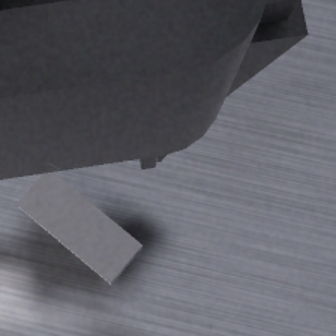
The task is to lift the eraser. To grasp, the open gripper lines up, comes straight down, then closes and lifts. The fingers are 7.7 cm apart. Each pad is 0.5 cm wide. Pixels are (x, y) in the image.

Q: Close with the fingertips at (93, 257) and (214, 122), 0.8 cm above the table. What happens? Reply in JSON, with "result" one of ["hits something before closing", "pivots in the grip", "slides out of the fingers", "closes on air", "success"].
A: {"result": "hits something before closing"}
